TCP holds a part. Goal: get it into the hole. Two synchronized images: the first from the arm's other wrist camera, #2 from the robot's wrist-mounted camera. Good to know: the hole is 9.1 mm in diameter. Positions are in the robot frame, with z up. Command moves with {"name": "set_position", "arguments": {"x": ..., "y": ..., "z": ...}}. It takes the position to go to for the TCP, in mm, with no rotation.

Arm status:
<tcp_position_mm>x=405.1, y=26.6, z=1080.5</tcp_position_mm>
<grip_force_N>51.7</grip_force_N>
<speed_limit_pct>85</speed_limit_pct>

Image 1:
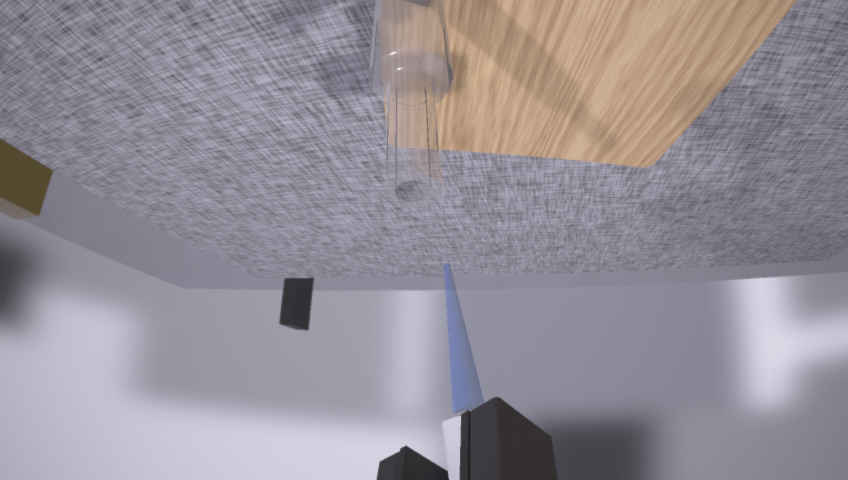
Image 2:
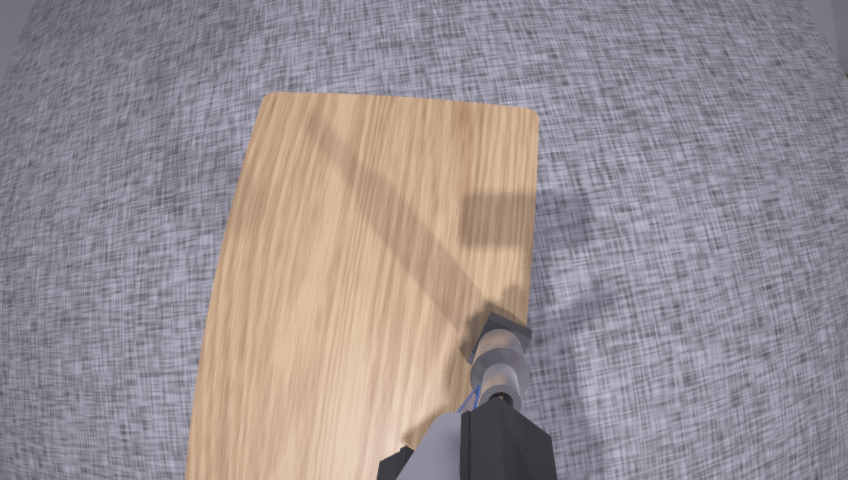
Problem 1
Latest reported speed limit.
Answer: 85%

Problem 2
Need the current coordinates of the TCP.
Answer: x=405.1, y=26.6, z=1080.5
